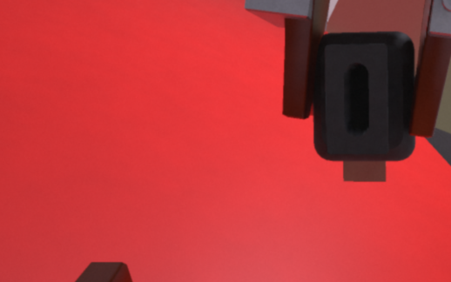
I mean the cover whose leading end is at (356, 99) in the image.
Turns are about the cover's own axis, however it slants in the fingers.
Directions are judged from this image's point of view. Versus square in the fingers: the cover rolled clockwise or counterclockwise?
Counterclockwise

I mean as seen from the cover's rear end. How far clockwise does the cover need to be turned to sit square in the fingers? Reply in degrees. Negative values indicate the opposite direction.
-9

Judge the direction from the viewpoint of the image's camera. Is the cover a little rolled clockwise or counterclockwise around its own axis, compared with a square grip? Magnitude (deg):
Counterclockwise, 9 deg

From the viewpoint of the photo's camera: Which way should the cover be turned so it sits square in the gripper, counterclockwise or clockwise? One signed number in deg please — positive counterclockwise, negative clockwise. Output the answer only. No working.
-9
